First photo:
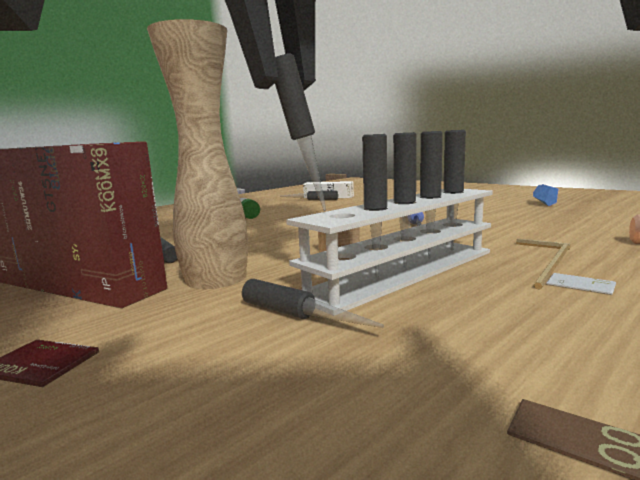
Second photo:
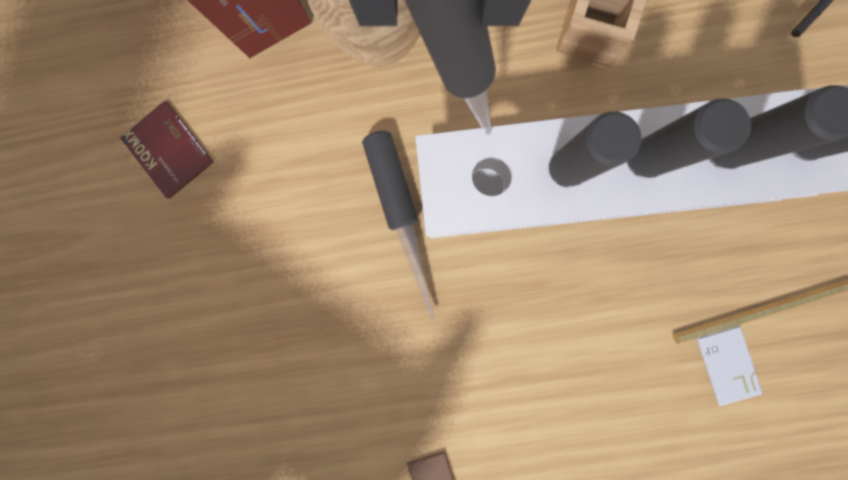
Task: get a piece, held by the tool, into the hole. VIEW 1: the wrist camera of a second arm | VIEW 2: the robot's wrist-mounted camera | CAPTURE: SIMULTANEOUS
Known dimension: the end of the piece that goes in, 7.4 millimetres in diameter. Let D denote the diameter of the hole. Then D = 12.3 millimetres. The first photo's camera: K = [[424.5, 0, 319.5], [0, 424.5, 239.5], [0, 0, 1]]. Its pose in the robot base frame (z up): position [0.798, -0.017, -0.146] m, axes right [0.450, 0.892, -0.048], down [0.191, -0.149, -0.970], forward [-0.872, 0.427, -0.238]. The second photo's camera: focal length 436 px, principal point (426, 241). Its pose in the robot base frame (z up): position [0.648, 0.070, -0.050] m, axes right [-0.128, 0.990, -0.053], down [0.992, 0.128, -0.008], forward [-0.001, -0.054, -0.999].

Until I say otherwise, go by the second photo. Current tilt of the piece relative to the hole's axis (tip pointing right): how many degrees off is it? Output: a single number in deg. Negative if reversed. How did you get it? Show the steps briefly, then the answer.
Tip at (488, 133)
50 mm back along its center line: (457, 40)
If it were straight, that would be at (512, 65)
The difference has a component of 54.0 px left
At about 5.32 px/mm, that's 54.0 / 5.32 = 10.2 mm
Its top leans asin(10.2 / 50) = 12° that way, so its tip points right
=> 12
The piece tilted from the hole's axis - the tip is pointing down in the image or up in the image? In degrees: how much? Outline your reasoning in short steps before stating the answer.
Tip at (488, 133)
50 mm back along its center line: (457, 40)
If it were straight, that would be at (512, 65)
The difference has a component of 29.5 px up in the image
At about 5.27 px/mm, that's 29.5 / 5.27 = 5.6 mm
Its top leans asin(5.6 / 50) = 6° that way, so its tip points down in the image
=> down, 6°
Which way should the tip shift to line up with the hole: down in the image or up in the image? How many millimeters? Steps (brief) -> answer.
Tip at (488, 133), hole at (491, 176)
Gap along the axis ≈ 1.3 mm
Pushed straight in, it lands at (488, 134)
Its miss has a component of 41.4 px up in the image
Scale that way ≈ 3.28 px/mm
Offset = 41.4 / 3.28 = 12.6 mm
=> down, 12.6 mm
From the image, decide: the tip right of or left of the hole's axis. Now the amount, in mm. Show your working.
Tip at (488, 133), hole at (491, 176)
Gap along the axis ≈ 1.3 mm
Pushed straight in, it lands at (488, 134)
Its miss has a component of 3.7 px left
Scale that way ≈ 3.31 px/mm
Offset = 3.7 / 3.31 = 1.1 mm
=> left, 1.1 mm
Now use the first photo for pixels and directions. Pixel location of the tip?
(325, 210)
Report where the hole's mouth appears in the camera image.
(342, 215)
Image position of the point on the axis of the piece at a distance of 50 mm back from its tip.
(295, 108)
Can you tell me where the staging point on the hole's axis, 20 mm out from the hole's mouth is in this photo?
(340, 173)
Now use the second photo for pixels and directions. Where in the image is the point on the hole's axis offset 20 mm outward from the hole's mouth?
(499, 163)
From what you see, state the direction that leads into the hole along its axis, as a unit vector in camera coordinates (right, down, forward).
[0.05, 0.01, 1.00]
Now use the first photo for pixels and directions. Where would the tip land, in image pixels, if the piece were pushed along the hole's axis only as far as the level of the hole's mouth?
(325, 212)
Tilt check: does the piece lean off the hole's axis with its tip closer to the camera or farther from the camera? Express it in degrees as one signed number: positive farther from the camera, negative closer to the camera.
2
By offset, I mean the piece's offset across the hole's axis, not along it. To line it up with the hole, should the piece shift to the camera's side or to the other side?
the camera's side
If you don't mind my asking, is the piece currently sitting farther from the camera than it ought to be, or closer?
farther
